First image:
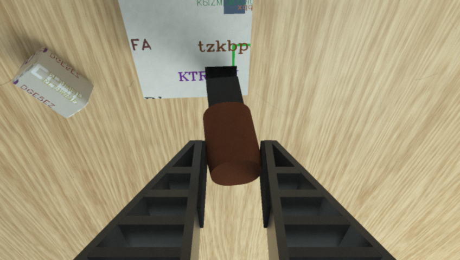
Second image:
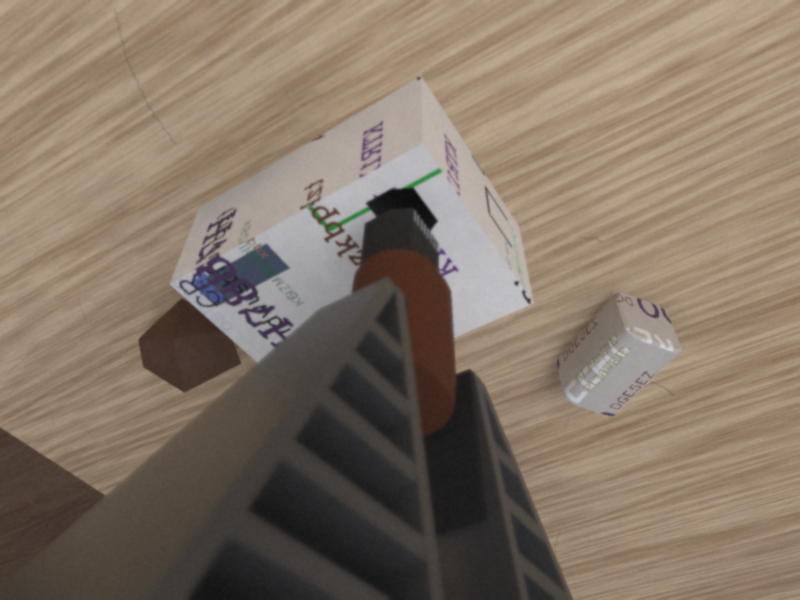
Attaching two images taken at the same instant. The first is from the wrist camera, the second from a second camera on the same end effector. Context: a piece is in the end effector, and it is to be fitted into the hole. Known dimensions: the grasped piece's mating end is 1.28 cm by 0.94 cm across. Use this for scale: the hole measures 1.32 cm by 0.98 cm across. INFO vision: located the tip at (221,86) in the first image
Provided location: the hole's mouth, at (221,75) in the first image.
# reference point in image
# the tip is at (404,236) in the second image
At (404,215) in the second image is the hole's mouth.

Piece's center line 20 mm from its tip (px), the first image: (227,121)
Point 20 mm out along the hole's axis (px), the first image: (223,108)
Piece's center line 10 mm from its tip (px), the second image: (403,266)
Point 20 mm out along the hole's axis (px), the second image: (404,282)
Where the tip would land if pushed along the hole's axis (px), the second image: (404,215)
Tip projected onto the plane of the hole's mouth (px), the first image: (221,75)
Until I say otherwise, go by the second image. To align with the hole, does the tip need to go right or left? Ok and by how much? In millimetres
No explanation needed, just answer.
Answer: 0 mm
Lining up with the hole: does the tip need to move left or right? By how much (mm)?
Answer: 0 mm
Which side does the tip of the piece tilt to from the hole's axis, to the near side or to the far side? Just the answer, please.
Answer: Far side
